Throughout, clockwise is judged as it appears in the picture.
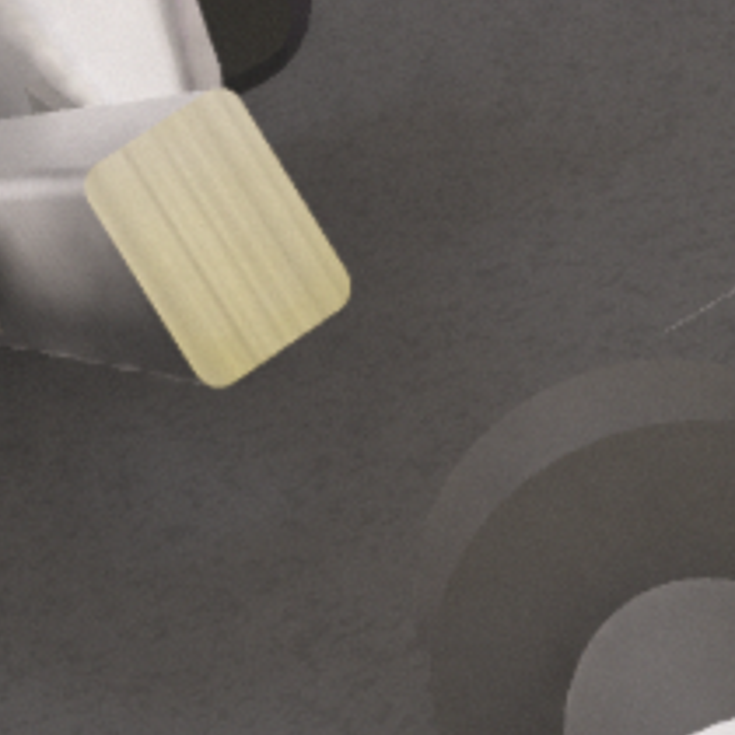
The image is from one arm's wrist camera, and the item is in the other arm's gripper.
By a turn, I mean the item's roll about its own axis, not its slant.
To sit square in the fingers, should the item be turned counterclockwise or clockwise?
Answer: Clockwise
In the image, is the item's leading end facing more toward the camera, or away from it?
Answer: Toward
